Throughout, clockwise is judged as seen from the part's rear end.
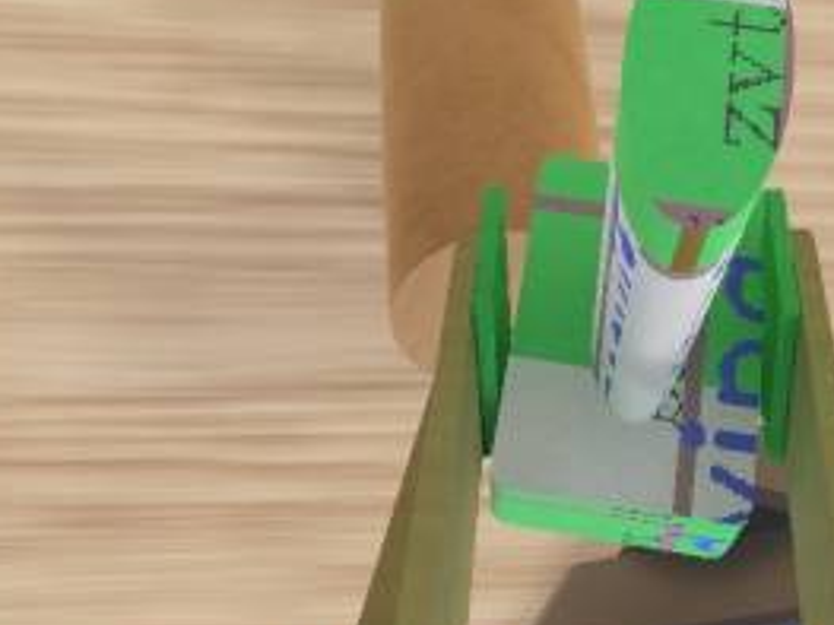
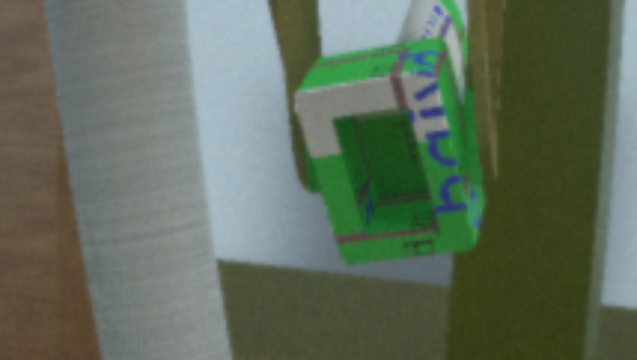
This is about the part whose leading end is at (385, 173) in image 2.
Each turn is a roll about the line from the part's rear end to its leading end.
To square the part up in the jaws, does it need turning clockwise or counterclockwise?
Counterclockwise

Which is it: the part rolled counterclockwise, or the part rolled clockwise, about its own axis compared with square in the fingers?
Clockwise
